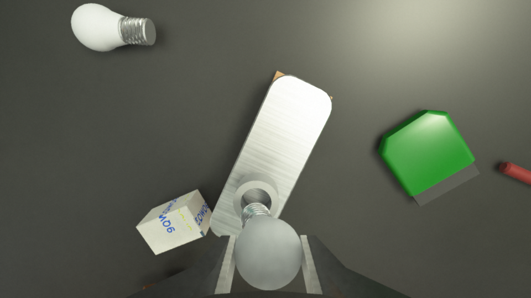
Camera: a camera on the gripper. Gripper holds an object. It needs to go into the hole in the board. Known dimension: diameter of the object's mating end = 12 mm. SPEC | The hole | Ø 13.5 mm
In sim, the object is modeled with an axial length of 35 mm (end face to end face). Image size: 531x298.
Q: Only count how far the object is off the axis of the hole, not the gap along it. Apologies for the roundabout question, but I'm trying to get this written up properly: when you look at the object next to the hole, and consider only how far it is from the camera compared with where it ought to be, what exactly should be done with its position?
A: Move it closer to the camera
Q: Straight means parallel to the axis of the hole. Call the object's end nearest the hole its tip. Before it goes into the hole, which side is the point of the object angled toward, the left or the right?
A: It's angled toward the left.
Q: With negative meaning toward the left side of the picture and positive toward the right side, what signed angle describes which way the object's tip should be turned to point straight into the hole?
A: +12°
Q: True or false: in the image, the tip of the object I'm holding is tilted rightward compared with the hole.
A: False
